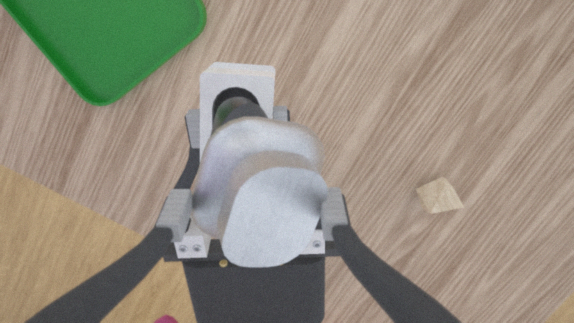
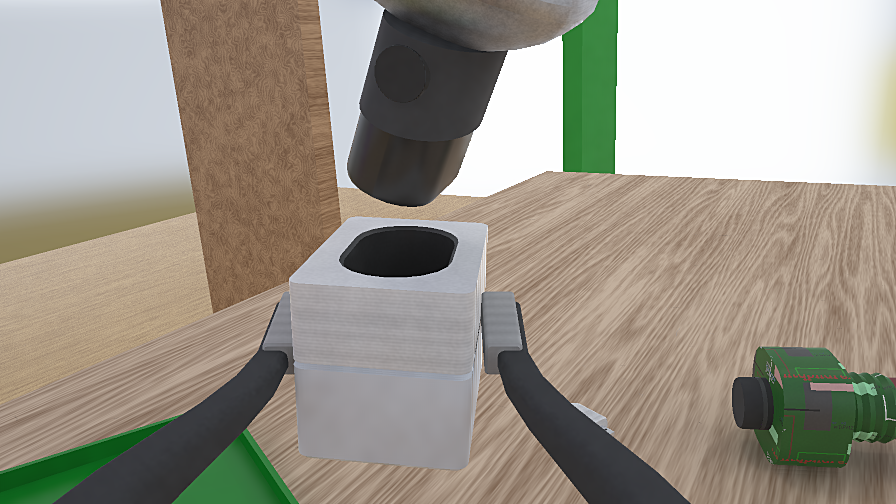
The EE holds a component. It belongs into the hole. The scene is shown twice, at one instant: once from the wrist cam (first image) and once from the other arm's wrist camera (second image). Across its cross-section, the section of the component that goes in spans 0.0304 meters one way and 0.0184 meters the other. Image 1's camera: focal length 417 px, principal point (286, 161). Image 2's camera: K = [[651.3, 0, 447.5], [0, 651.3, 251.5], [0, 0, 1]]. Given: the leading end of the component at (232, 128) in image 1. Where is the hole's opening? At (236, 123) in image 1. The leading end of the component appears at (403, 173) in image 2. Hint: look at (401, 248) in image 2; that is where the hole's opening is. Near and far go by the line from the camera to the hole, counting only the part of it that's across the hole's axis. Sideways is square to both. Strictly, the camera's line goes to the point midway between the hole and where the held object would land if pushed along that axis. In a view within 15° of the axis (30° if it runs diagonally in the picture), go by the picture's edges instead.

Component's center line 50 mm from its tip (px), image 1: (264, 197)
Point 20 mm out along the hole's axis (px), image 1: (231, 136)
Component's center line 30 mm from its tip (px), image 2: (450, 28)
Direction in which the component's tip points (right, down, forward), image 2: [-0.31, 0.80, 0.51]
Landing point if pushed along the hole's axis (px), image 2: (403, 245)
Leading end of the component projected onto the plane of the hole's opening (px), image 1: (236, 119)
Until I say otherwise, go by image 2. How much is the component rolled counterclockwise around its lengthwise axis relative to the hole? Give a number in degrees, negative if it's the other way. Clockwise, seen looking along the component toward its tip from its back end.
-12
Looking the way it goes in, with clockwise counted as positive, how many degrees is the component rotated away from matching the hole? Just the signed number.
+12
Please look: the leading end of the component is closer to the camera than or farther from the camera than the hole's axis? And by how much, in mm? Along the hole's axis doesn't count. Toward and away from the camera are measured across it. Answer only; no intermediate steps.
Farther, 2.2 mm
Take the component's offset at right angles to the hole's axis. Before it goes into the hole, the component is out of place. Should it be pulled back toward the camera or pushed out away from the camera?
Pulled back
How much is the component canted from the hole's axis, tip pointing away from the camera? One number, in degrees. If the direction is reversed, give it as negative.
15
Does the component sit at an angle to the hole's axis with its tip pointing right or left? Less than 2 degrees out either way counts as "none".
Left
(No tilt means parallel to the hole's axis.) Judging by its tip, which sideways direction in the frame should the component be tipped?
Right
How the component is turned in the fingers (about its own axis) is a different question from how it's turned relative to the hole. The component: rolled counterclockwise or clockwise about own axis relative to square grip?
Clockwise
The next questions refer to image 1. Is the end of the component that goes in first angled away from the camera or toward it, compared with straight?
toward
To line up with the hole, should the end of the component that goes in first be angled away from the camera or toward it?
away
